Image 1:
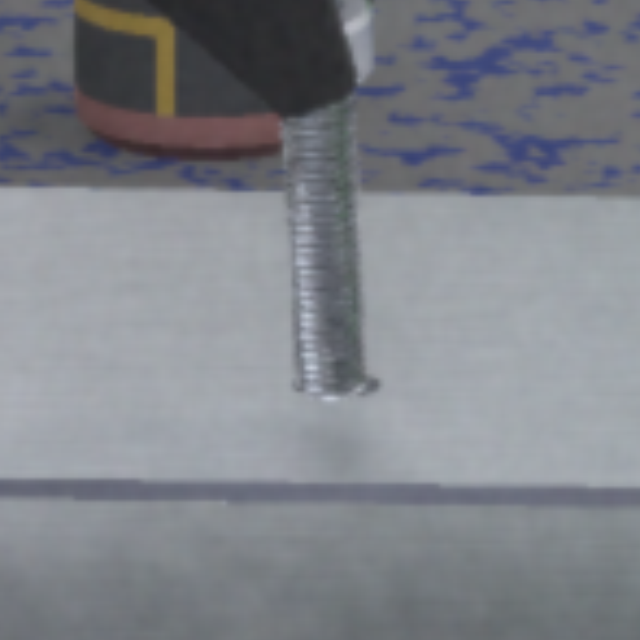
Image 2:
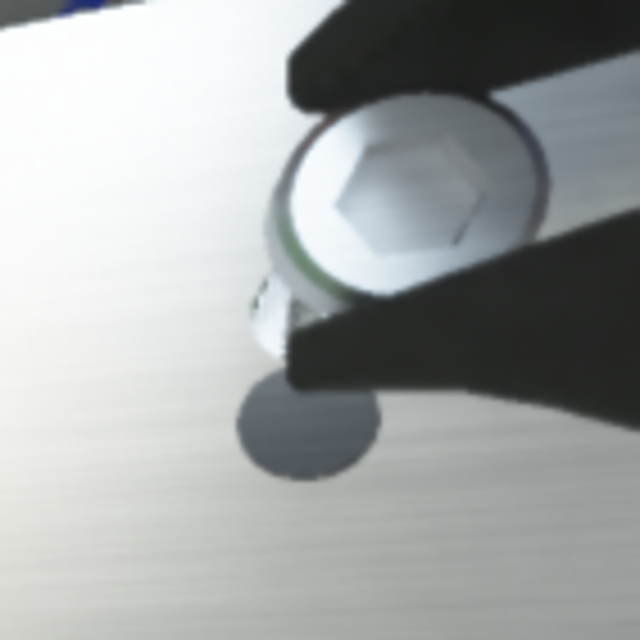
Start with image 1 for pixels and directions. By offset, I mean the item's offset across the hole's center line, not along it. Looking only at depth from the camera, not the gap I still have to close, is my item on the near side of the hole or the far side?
It's on the near side.
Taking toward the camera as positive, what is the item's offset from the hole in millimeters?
6.9 mm
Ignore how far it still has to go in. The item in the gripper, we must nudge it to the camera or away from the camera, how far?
Away from the camera, 6.9 mm.
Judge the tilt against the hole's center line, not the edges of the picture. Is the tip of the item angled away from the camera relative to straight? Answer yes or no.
yes
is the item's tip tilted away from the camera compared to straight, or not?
yes
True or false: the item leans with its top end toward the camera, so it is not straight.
True
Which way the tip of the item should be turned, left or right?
It should be turned to the left.
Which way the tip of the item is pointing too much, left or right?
It points too much to the right.
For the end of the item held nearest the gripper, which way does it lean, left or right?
left
